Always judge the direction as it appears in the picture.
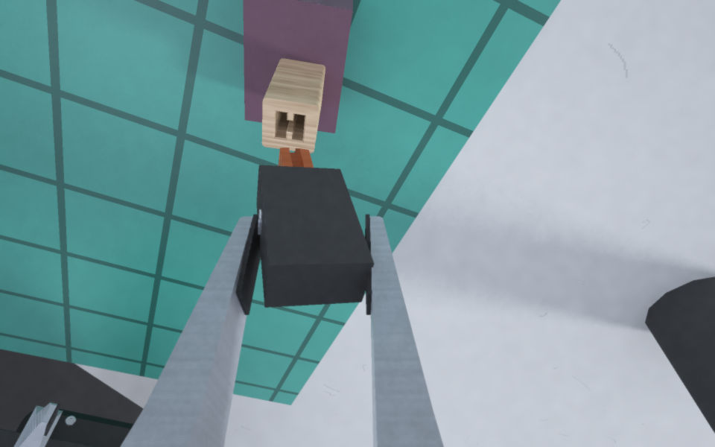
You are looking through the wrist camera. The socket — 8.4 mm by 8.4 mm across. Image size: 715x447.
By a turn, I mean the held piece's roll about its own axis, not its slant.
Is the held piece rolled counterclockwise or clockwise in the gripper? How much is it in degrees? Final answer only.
Clockwise, 12°
